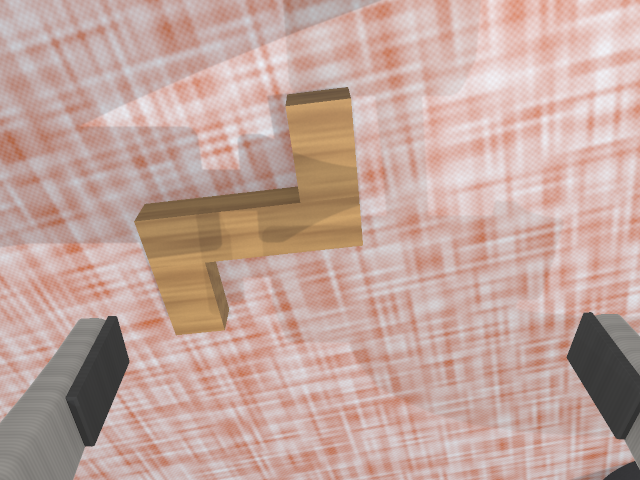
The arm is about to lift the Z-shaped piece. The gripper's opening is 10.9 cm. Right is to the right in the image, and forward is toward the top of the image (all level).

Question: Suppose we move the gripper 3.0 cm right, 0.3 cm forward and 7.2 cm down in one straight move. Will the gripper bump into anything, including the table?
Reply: No.
